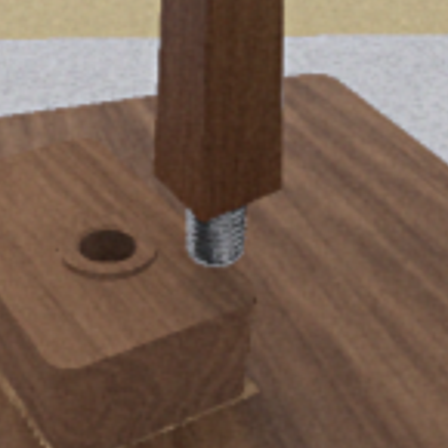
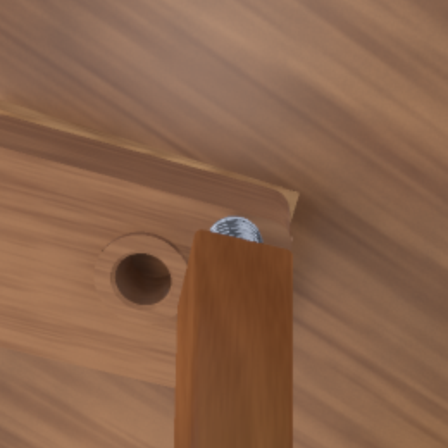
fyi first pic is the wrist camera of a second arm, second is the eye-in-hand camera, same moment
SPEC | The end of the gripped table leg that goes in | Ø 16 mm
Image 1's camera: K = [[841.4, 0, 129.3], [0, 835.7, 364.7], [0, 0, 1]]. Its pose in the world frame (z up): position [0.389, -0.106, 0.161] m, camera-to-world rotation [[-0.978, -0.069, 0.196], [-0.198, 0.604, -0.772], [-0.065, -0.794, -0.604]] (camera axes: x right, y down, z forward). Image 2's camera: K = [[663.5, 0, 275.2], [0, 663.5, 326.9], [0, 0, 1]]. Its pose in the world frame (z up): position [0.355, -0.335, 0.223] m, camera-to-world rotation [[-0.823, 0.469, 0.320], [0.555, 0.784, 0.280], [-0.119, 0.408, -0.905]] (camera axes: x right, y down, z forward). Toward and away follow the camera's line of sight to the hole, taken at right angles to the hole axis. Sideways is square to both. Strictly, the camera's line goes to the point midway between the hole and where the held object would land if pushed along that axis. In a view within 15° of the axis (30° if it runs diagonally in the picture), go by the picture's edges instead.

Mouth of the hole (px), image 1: (107, 243)
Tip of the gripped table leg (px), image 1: (215, 249)
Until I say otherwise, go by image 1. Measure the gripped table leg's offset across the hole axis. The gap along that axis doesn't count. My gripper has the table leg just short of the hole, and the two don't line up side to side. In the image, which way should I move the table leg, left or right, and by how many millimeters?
Left, 30 mm
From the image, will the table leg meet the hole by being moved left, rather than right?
Yes
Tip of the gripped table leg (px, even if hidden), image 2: (234, 240)
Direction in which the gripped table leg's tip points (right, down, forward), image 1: [0.06, 0.64, 0.77]
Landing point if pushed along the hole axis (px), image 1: (214, 263)
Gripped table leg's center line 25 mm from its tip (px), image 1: (217, 175)
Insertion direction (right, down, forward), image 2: [0.00, -0.44, 0.90]
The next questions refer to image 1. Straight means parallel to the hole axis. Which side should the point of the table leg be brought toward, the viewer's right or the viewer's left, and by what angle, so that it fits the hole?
The viewer's left, 3°
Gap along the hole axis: 5 mm
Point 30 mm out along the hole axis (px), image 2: (121, 325)
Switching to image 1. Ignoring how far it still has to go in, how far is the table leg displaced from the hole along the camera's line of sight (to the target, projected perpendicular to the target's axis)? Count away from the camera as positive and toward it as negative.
-9 mm
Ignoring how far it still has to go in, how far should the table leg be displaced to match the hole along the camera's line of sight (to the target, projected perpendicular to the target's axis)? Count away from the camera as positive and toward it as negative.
+9 mm
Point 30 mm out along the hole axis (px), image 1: (105, 149)
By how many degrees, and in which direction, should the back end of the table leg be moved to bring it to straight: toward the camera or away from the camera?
7°, away from the camera
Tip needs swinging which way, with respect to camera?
Toward the camera.
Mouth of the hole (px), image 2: (142, 281)
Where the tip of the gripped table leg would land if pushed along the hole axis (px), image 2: (235, 235)
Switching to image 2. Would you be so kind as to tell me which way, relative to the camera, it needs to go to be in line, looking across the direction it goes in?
Away from the camera
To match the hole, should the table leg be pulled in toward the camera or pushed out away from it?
Pushed out
